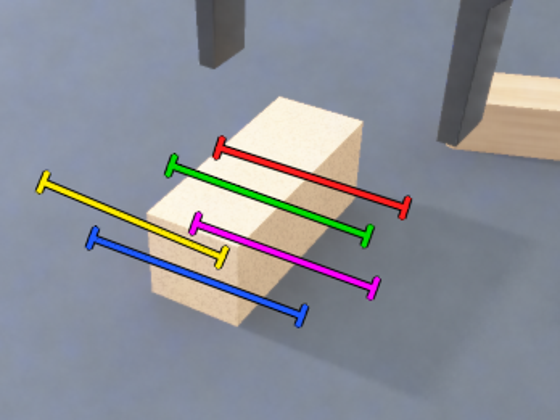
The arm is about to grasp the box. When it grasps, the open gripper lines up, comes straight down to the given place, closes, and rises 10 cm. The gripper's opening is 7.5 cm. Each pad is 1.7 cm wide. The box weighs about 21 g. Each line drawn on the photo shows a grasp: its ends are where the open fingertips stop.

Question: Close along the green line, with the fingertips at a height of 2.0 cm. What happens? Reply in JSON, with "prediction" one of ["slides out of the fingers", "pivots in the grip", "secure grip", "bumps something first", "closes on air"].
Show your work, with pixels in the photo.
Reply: Open fingertips: [171, 165] and [367, 236]
Way in: clear.
The fingers overlap it by 1.1 cm from their tips.
Width at the pads: 3.1 cm
Once gripped, the pads press on it head-on.
Weight: about 21 g
Center of mass: [259, 205], 0.2 cm horizontally from the middle of where it's gripped
The pads can hold that.
Answer: {"prediction": "secure grip"}
